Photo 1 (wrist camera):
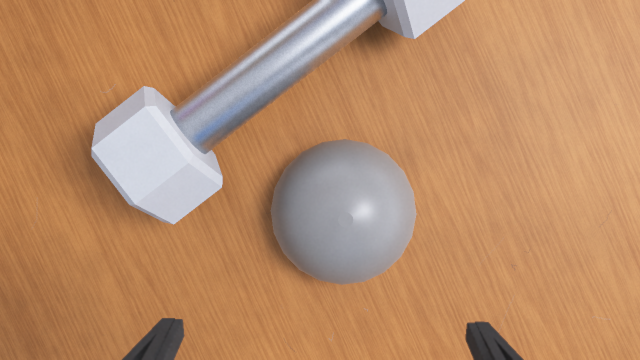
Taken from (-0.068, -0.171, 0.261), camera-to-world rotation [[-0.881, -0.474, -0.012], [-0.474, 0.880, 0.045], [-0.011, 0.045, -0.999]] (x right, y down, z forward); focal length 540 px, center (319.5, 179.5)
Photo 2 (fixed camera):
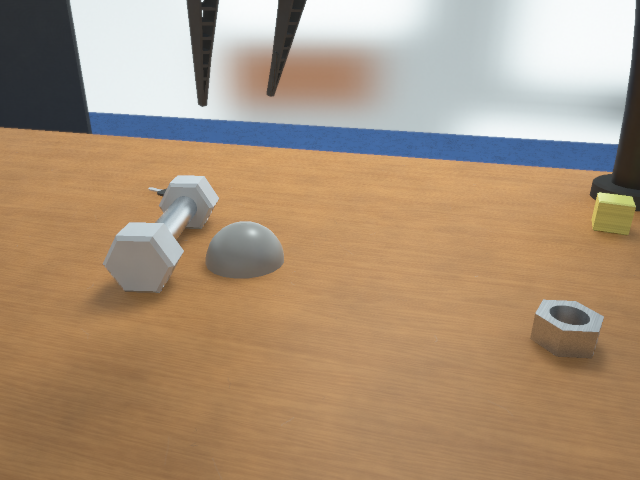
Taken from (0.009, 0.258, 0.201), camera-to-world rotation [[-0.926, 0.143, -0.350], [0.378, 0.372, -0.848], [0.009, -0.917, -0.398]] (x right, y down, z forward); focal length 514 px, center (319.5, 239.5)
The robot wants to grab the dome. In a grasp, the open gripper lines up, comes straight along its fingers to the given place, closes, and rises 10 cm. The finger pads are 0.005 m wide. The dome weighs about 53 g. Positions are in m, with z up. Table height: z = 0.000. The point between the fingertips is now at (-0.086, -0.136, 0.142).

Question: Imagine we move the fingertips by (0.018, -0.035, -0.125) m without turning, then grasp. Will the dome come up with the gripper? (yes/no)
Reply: no
